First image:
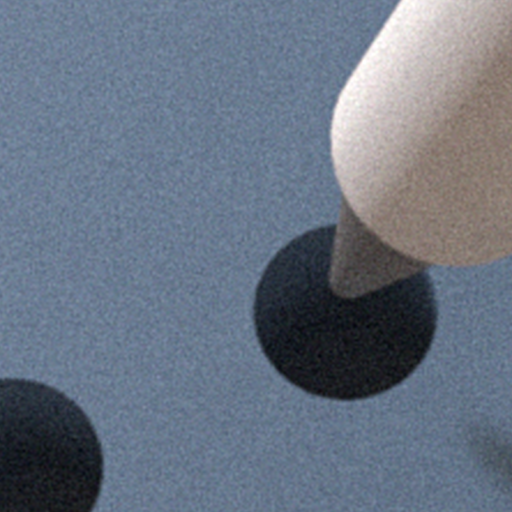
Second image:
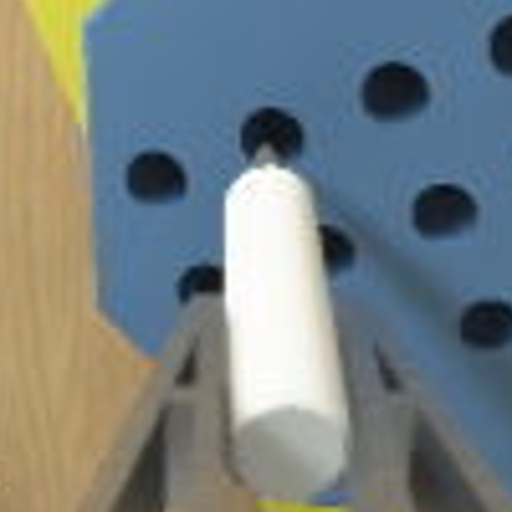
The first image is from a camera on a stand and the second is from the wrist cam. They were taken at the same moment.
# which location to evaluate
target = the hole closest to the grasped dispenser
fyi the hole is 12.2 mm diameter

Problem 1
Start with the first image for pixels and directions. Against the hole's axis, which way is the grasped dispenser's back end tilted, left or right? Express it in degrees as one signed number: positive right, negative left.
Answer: 13
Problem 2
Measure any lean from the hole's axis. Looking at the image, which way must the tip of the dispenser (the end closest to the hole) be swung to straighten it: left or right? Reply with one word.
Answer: right
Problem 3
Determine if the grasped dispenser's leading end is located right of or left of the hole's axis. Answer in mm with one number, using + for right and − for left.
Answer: 0
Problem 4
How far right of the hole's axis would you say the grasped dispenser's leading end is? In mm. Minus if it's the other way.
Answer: 0
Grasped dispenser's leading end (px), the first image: [347, 280]
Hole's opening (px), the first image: [345, 311]
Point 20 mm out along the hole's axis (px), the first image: [341, 224]
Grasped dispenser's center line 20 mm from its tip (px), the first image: [418, 190]
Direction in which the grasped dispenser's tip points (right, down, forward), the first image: [-0.31, 0.24, 0.92]
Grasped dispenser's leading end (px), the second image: [265, 151]
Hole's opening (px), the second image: [272, 139]
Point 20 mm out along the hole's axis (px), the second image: [249, 175]
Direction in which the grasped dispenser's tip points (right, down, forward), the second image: [-0.02, -0.21, 0.98]
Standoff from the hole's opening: 7 mm
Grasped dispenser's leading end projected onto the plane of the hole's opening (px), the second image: [273, 139]
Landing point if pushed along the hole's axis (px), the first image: [349, 309]
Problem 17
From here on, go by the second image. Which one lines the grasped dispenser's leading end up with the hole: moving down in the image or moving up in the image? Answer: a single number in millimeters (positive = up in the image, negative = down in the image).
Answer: 0
